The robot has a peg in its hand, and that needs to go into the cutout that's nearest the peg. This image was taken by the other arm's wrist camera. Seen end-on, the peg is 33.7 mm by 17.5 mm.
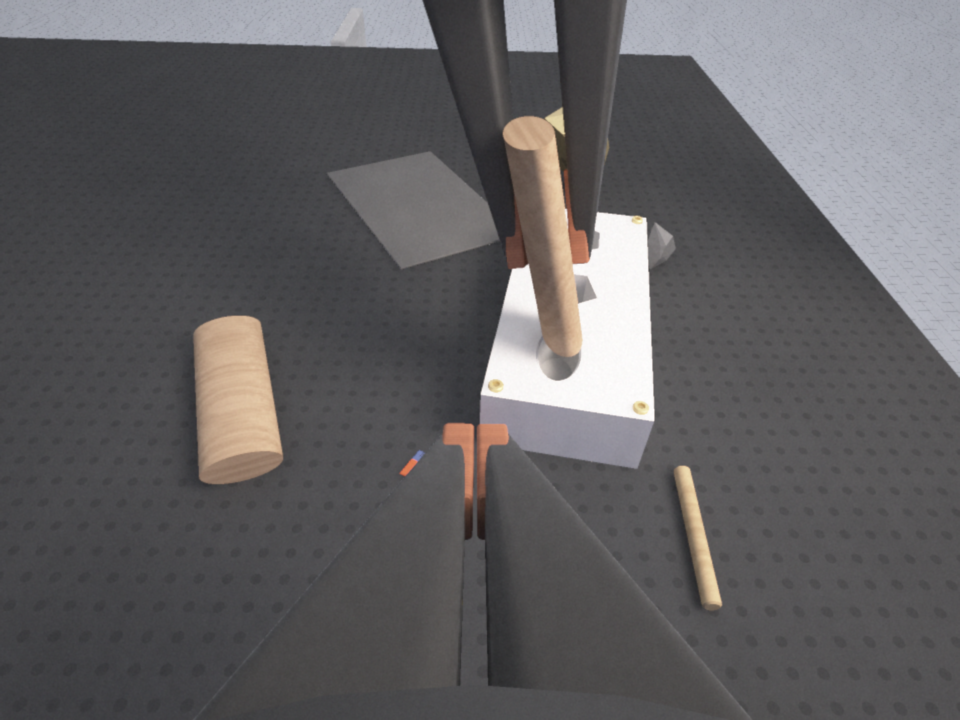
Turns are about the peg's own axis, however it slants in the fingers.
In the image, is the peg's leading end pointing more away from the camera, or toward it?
Away
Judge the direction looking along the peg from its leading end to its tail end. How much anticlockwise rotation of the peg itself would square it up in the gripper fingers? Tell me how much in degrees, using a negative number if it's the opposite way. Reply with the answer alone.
20
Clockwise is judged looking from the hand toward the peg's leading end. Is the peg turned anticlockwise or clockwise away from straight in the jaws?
Anticlockwise
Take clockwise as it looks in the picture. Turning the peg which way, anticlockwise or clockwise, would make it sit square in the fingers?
Clockwise
